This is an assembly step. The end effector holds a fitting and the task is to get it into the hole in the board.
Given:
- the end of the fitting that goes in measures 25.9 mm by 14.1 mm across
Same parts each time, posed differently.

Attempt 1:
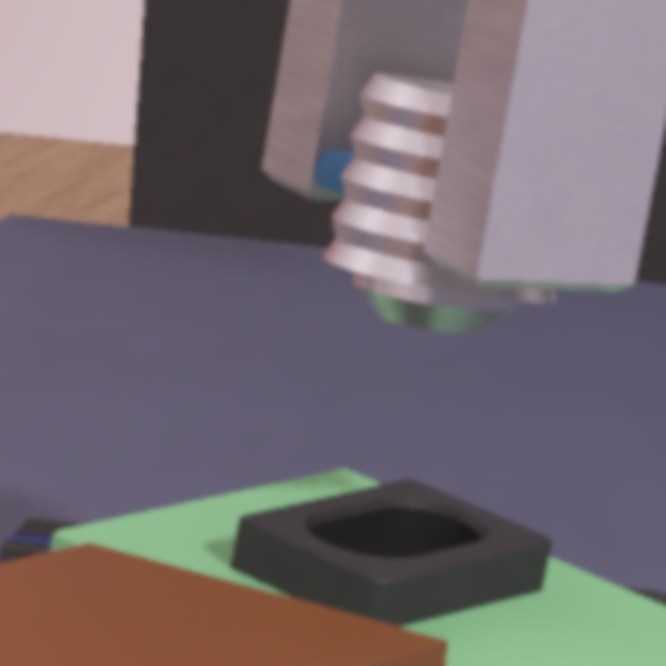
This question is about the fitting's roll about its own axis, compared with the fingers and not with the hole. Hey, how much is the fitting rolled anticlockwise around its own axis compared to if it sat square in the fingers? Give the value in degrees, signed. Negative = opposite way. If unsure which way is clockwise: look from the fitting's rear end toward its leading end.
21
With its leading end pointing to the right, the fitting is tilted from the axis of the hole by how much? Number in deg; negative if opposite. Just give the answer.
-2
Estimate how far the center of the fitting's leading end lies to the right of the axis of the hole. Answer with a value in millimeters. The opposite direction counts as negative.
-1.1
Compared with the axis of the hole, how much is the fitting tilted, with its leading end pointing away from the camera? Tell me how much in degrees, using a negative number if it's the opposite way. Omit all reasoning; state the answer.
-11
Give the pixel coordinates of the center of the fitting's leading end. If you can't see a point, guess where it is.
[428, 324]
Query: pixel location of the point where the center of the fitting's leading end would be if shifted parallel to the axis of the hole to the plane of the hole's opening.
[389, 520]

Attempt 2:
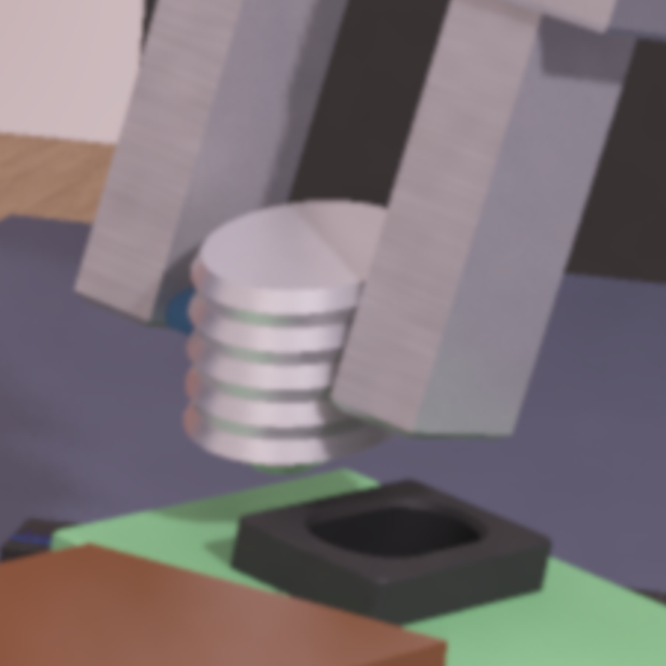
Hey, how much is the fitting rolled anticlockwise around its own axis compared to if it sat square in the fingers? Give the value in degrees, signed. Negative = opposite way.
0
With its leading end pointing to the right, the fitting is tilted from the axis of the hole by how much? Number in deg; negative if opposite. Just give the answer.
6
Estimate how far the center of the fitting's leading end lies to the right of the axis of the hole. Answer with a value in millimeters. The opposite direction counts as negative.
-14.6
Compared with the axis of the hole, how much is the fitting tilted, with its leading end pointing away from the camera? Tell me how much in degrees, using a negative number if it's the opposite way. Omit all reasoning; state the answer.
8
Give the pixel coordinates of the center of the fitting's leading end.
[298, 453]
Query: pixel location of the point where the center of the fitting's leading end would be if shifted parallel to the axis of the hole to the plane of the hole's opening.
[292, 481]

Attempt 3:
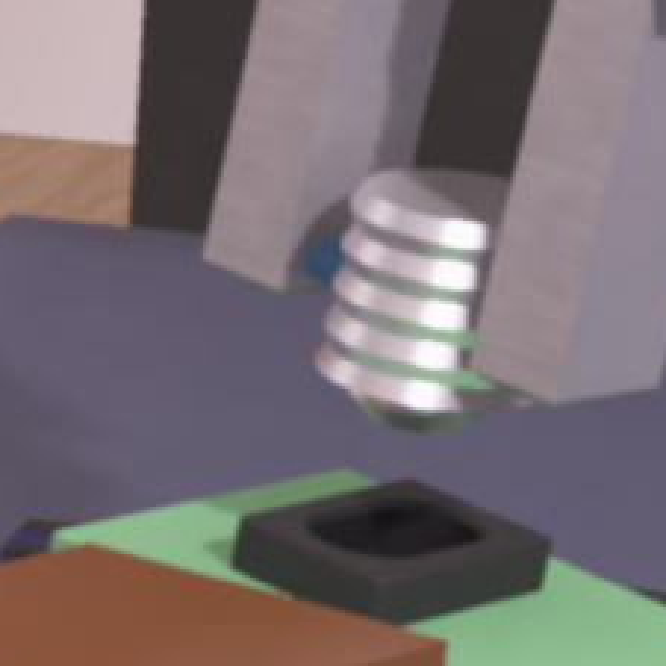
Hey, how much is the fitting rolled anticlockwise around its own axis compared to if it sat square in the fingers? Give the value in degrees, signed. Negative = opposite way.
0
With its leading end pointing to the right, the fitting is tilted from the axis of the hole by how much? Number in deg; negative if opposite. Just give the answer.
-2
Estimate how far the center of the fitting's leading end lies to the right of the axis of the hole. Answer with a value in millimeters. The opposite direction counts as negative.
0.1
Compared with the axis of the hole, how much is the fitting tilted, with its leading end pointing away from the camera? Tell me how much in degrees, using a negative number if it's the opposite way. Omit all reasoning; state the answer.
-2
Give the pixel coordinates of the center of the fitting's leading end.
[420, 419]
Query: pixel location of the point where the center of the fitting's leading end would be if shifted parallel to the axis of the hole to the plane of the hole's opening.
[399, 518]

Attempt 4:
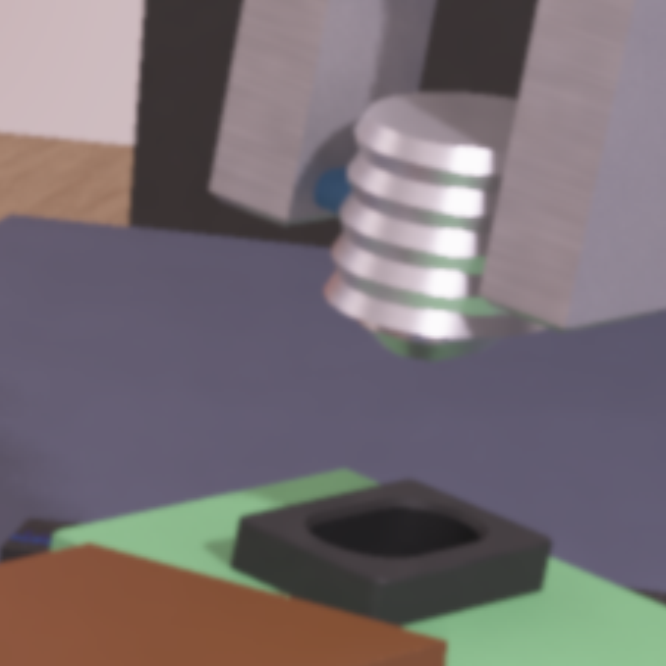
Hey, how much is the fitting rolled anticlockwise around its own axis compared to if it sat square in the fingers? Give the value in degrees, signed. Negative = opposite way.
0
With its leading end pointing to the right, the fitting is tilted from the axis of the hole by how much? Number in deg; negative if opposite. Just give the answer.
0
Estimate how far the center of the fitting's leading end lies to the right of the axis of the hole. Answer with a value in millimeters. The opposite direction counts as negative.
0.0
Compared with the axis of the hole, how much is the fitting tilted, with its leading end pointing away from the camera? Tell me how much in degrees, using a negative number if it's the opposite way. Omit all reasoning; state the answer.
0
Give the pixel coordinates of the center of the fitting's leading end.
[433, 346]
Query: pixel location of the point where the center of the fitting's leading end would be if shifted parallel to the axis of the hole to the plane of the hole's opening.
[396, 527]

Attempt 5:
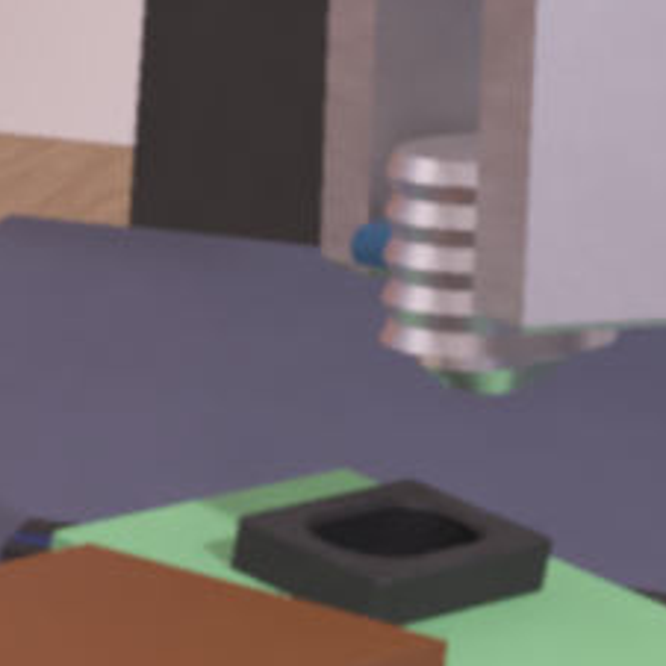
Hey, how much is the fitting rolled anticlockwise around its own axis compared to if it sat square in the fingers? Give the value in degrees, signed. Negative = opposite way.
30
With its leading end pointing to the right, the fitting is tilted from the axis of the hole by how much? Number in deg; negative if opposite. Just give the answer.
9
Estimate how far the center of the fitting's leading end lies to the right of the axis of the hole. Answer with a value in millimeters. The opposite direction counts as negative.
8.8
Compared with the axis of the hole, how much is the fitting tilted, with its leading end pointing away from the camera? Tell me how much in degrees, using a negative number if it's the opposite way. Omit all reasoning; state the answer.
-6
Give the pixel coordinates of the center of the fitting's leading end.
[497, 383]
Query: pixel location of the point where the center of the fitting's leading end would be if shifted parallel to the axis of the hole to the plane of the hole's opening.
[461, 557]

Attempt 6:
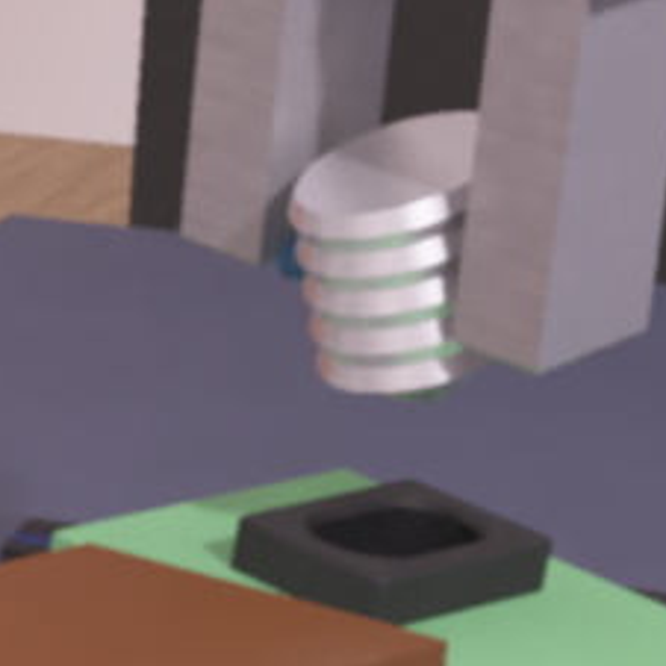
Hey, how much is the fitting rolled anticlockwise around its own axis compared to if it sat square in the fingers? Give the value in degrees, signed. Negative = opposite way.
2
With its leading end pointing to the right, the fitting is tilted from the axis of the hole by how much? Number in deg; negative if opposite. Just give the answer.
19
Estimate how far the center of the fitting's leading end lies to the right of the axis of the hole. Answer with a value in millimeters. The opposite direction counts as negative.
1.8
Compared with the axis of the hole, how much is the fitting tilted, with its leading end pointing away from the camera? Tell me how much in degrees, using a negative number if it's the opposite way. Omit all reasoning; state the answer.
9
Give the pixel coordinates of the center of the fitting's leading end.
[441, 376]
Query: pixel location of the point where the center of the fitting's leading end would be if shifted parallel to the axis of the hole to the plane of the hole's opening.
[411, 524]

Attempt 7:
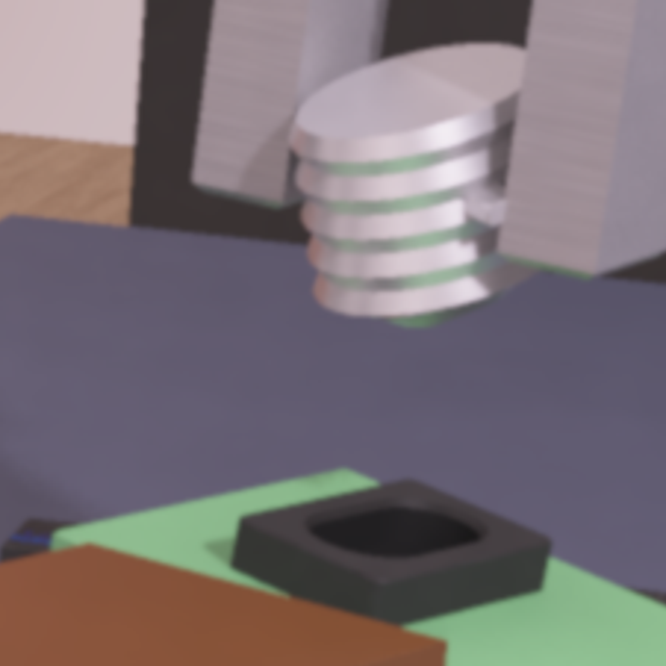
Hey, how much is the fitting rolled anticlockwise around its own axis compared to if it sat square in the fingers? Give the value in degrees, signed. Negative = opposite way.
-29
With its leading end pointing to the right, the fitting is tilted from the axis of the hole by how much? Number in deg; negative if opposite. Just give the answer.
18
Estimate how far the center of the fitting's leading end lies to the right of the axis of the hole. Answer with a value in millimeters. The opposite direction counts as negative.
0.8
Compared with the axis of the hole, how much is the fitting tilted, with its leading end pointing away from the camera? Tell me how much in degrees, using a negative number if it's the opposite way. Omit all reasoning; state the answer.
10
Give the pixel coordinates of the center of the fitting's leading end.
[448, 304]
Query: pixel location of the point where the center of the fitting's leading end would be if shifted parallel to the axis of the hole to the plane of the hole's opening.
[406, 512]

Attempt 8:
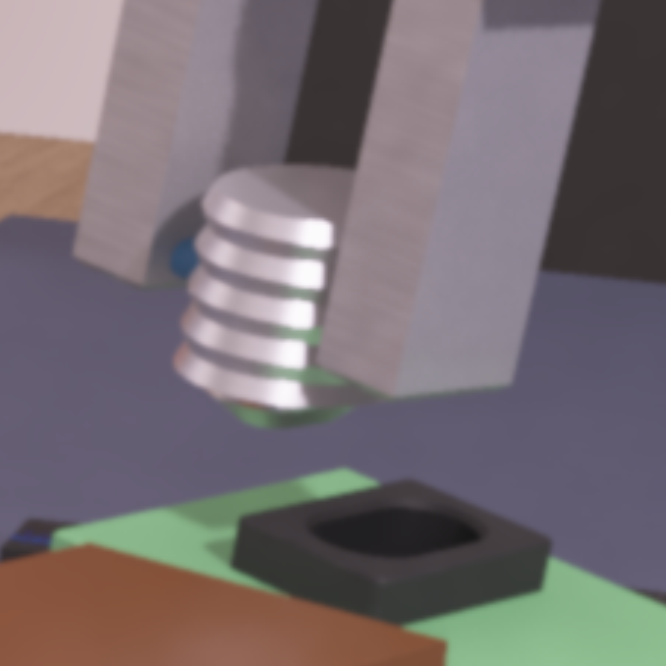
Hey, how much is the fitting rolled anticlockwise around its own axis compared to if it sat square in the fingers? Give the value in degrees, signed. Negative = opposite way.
0
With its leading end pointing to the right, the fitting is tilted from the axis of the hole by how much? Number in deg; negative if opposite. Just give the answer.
0
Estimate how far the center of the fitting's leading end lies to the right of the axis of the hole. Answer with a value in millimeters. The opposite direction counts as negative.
-17.2
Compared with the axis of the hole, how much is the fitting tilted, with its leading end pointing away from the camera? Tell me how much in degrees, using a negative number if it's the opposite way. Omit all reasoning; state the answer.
0
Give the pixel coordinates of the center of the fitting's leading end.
[283, 415]
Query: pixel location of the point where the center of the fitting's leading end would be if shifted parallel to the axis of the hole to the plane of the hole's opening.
[267, 500]
